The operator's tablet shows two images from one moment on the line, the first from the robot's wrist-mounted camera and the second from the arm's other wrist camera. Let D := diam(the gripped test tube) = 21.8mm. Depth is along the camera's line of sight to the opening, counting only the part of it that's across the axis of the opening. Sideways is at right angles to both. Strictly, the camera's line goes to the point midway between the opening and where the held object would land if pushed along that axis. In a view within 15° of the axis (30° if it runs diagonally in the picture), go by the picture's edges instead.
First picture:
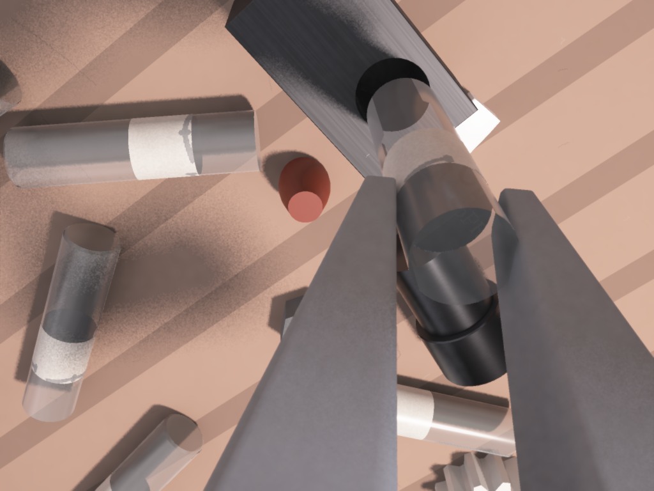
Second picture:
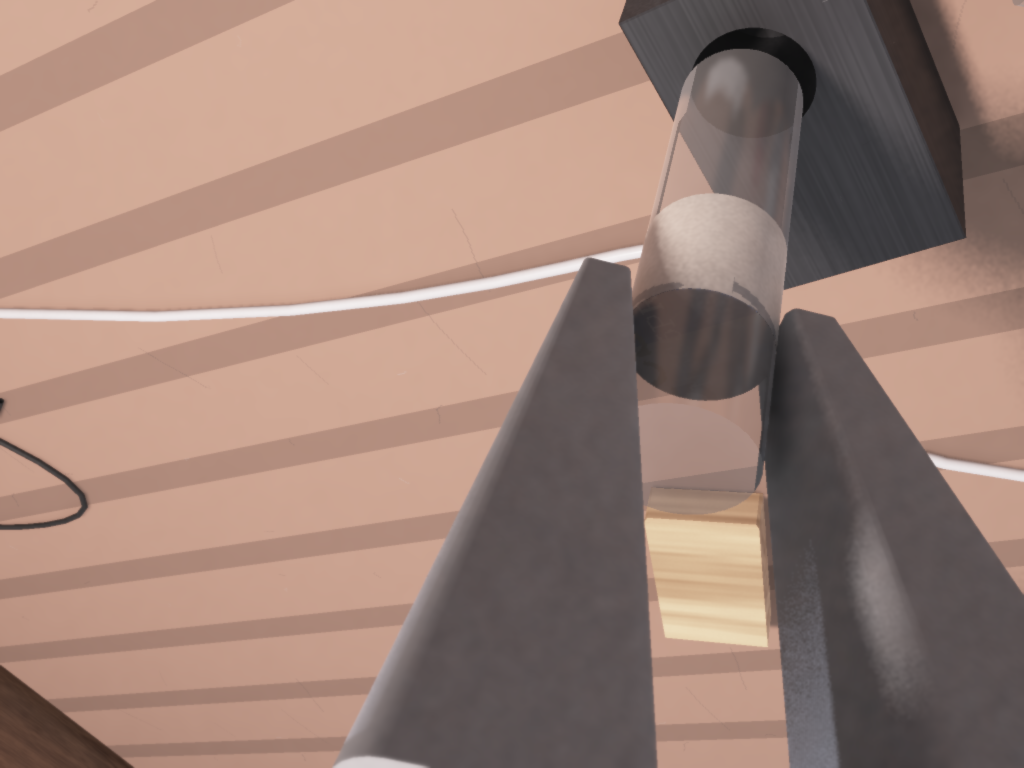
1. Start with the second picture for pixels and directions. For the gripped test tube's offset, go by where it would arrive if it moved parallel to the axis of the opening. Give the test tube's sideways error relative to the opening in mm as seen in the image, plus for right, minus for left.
-1.5 mm

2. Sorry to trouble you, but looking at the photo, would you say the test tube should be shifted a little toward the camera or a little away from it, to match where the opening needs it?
away
